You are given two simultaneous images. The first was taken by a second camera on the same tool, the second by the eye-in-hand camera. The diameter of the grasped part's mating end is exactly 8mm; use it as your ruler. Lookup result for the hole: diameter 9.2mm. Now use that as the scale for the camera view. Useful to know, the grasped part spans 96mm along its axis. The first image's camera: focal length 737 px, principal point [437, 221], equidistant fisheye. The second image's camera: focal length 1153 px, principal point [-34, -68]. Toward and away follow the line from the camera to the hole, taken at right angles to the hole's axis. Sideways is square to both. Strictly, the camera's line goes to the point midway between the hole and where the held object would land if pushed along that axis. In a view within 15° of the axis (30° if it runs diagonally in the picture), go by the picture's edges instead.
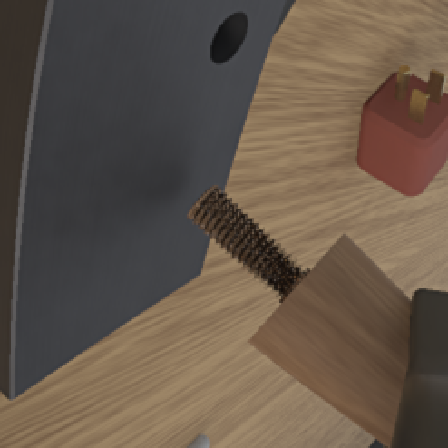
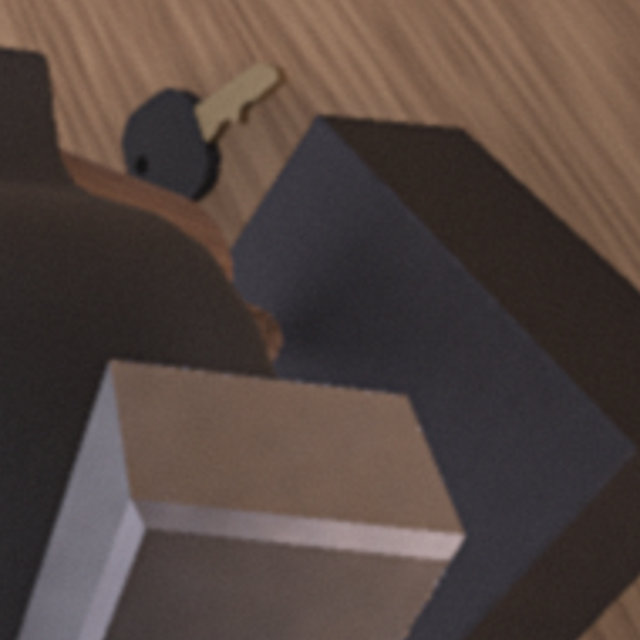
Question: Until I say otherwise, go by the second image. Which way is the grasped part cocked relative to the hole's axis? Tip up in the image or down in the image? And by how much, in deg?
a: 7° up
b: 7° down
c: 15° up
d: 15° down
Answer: d
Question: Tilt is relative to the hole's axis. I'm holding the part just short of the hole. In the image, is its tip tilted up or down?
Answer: Down
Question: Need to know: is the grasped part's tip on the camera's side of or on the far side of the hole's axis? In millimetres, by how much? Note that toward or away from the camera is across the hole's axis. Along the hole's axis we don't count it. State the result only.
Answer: camera's side, 23.9 mm
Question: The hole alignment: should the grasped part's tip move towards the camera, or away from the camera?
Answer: away
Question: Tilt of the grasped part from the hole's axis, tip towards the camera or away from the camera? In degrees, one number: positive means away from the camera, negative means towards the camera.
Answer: 10
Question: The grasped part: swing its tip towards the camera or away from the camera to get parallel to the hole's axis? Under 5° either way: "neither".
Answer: towards
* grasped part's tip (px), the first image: [201, 200]
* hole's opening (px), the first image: [229, 38]
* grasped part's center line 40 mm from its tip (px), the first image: [373, 355]
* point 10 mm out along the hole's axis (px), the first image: [278, 65]
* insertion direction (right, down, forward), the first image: [-0.85, -0.51, 0.16]
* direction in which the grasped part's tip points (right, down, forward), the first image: [-0.74, -0.67, -0.08]
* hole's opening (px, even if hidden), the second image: [178, 477]
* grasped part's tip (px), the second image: [257, 340]
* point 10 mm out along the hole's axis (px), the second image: [125, 484]
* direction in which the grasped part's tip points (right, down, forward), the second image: [0.73, 0.44, 0.52]
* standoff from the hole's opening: 3.9 mm
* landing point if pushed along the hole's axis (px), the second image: [277, 339]
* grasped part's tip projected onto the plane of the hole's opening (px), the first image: [185, 189]
